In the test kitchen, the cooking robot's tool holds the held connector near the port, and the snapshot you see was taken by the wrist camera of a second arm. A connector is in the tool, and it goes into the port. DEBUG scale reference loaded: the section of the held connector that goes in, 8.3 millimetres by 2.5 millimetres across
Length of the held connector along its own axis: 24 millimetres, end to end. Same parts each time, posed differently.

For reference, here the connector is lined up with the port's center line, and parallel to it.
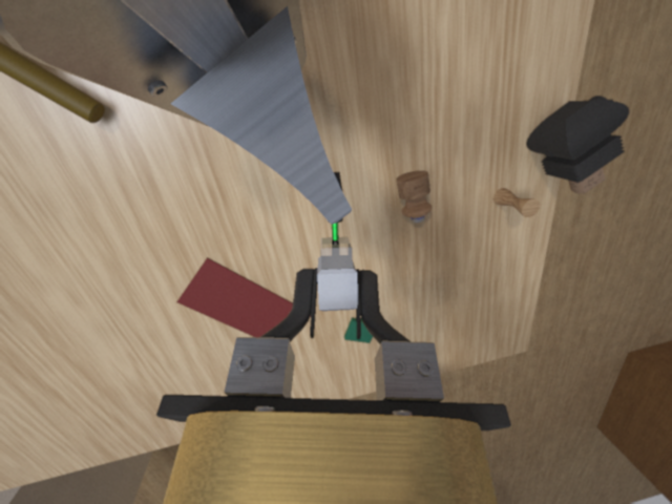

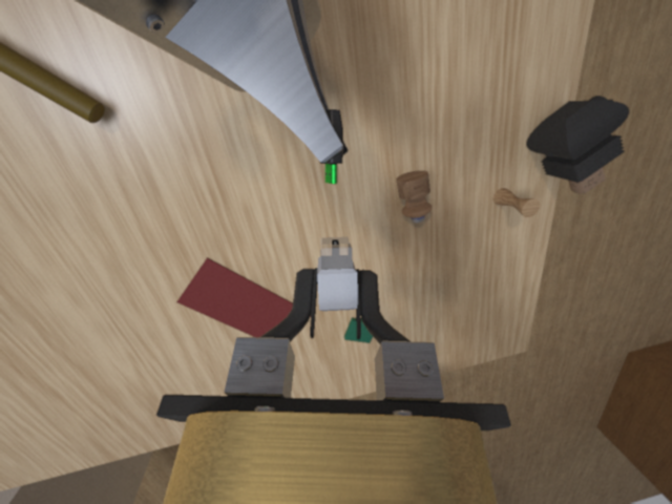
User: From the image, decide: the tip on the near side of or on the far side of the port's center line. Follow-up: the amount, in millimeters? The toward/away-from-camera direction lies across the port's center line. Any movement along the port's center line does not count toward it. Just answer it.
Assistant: Far side, 2.9 mm
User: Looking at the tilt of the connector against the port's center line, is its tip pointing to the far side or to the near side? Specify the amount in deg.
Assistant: Far side, 2 deg
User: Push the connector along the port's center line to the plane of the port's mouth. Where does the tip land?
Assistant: (332, 240)
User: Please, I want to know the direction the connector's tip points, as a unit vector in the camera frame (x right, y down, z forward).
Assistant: [-0.01, 0.95, 0.31]
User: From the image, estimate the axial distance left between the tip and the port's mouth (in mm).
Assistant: 22.0 mm

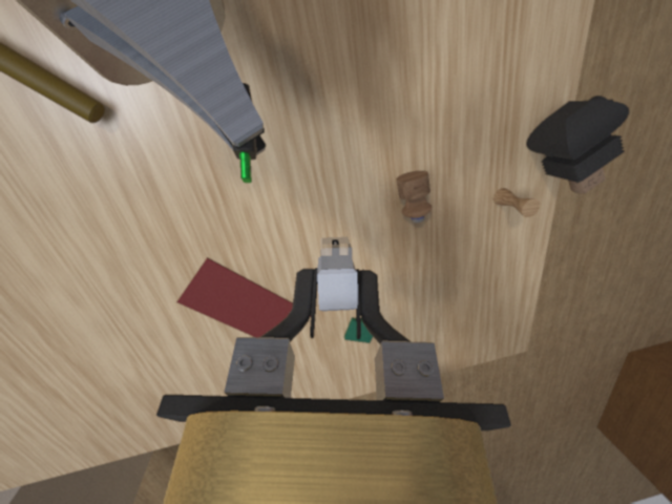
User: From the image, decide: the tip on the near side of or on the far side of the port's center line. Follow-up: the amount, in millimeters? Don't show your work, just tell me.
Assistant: Near side, 20.8 mm
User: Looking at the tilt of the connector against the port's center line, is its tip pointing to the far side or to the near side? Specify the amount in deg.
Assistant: Near side, 11 deg
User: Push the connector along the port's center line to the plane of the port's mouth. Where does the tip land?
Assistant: (255, 263)
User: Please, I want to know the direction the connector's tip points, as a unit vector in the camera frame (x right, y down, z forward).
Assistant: [0.02, 1.00, 0.08]
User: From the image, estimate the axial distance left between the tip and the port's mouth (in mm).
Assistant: 24.5 mm

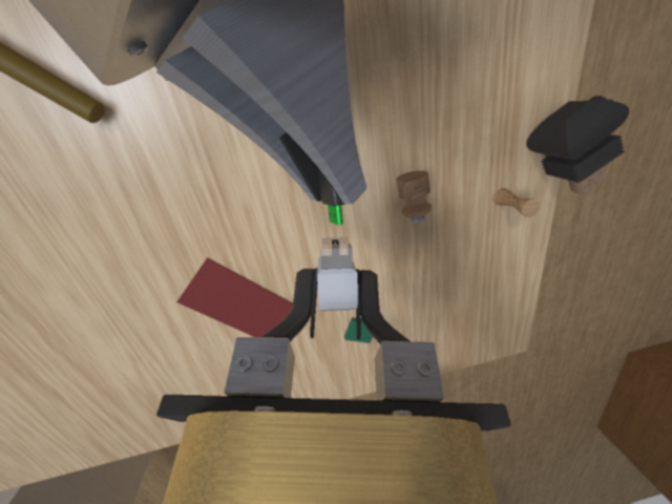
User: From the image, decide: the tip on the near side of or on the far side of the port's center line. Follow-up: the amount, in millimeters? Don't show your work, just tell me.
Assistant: Near side, 5.7 mm
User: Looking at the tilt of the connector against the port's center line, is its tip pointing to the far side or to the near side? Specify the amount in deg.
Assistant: Far side, 3 deg
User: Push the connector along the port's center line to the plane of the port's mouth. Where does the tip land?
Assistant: (336, 245)
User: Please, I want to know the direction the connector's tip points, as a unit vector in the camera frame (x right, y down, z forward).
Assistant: [0.11, 0.94, 0.33]
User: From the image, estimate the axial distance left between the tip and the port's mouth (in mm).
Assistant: 8.5 mm

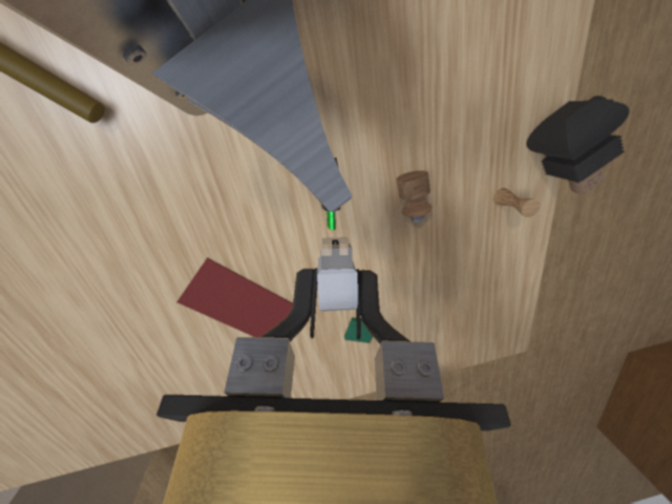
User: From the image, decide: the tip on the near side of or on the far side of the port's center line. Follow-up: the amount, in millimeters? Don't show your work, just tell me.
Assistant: Near side, 4.0 mm
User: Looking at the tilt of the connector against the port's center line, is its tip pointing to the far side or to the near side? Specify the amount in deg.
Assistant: 0 deg
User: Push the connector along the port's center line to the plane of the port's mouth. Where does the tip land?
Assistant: (331, 244)
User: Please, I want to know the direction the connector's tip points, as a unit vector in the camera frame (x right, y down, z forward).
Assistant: [0.02, 0.96, 0.28]
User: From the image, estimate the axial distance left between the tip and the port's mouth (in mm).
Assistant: 6.3 mm

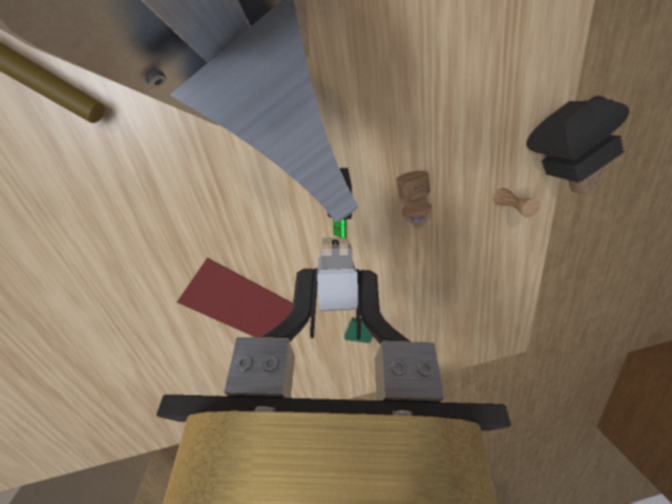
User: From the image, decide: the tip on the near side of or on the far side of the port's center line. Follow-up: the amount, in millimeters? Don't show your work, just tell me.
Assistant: Near side, 3.2 mm
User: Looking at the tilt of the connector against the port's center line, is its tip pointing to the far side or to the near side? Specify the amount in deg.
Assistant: 0 deg
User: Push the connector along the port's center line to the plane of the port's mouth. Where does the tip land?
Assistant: (340, 244)
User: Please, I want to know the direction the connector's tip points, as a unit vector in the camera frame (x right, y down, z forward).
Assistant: [0.03, 0.96, 0.28]
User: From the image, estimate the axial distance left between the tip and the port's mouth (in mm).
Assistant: 3.0 mm
